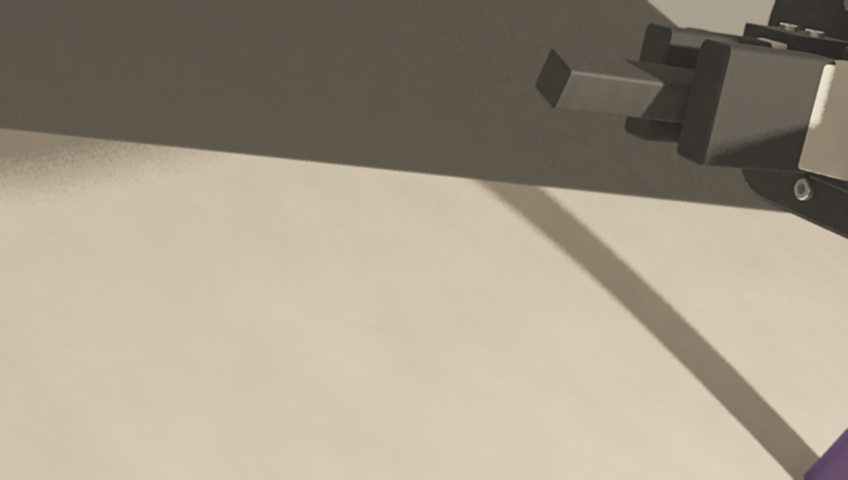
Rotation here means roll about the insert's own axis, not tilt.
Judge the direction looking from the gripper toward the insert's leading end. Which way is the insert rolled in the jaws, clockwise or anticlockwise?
anticlockwise
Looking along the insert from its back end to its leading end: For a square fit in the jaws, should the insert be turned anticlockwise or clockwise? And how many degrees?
20° clockwise
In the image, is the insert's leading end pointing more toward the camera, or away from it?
toward
